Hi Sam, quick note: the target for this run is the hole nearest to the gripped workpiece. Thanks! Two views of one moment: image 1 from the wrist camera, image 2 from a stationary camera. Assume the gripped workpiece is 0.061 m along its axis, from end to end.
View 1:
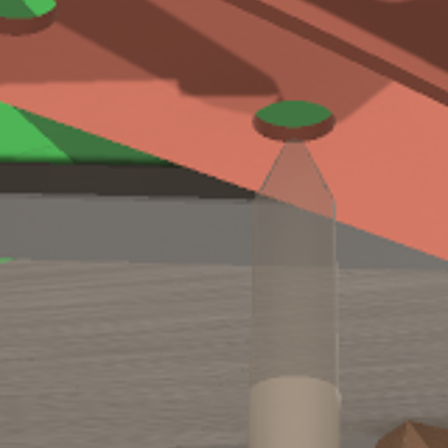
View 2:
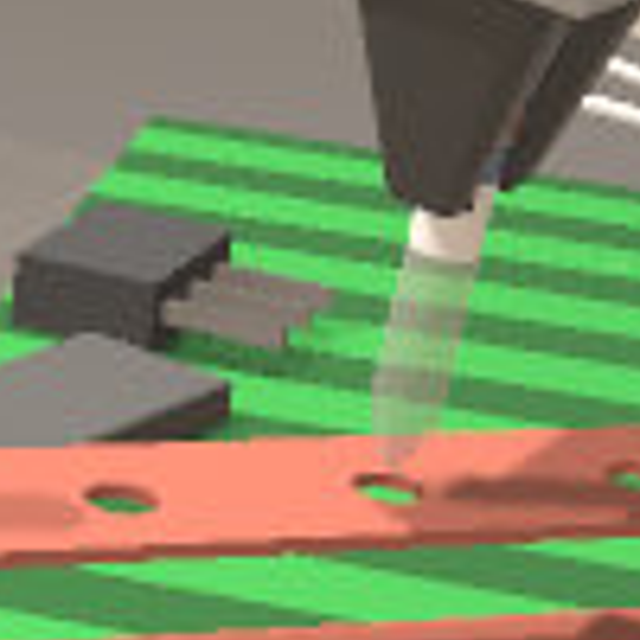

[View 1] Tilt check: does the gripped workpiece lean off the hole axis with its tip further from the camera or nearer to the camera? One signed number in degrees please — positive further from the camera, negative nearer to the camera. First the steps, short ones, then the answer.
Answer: If it were straight, the gripped workpiece would be seen about 61° from end-on
It's seen about 54° from end-on
Its tail end leans 61 - 54 = 7° nearer to the camera, so its tip points further from the camera
=> 7
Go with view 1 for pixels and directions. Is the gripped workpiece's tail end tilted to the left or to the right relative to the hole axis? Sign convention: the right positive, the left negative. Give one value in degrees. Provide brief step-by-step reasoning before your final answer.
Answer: Tip at [294, 144]
30 mm back along its center line: [294, 392]
If it were straight, that would be at [296, 404]
The difference has a component of 2.4 px to the left
At about 9.97 px/mm, that's 2.4 / 9.97 = 0.2 mm
Its tail end leans asin(0.2 / 30) = 0° that way
=> 0
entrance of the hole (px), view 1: [294, 122]
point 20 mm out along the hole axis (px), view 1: [295, 286]
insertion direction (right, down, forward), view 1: [-0.01, -0.92, 0.40]
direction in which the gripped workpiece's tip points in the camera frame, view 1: [0.00, -0.86, 0.50]
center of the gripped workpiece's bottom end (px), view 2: [390, 466]
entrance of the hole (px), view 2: [388, 487]
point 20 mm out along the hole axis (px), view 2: [406, 338]
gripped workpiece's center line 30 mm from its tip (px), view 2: [443, 249]
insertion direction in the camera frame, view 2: [-0.09, 0.97, 0.21]
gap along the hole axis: 2.8 mm
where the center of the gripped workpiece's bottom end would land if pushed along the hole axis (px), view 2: [387, 486]
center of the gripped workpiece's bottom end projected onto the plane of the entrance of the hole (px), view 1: [294, 122]
